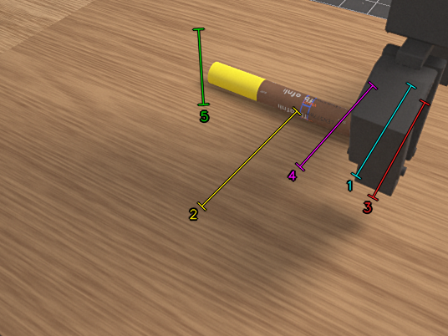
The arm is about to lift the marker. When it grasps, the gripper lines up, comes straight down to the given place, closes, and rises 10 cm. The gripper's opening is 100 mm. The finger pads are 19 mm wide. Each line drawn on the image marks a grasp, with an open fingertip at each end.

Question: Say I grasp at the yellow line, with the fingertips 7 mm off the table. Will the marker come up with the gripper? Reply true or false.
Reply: false
